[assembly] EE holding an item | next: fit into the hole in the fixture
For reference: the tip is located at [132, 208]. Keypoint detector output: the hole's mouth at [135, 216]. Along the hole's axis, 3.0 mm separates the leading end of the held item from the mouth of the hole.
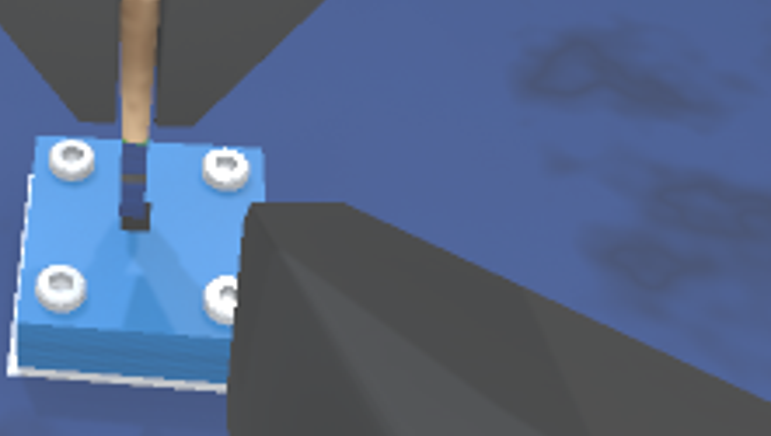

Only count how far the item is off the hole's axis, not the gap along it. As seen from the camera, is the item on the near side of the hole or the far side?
near

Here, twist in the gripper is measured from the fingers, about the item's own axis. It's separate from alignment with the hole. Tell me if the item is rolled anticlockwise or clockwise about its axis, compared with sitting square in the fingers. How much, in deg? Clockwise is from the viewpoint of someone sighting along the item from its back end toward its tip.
Can't tell exactly from this view: probably between 12° clockwise and 19° anticlockwise. A closer look or another angle would help.

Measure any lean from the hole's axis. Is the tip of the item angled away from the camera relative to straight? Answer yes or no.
no

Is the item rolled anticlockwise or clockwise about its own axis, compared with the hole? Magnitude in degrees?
Hard to tell from this view: probably between 15° clockwise and 16° anticlockwise. A closer look or another angle would help.

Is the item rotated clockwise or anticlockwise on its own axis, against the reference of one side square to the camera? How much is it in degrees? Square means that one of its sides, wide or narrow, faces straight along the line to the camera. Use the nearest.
Hard to tell from this view: probably between 6° clockwise and 25° anticlockwise. A closer look or another angle would help.
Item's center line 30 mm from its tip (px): [139, 8]
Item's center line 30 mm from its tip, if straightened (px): [141, 45]
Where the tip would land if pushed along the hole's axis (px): [131, 222]
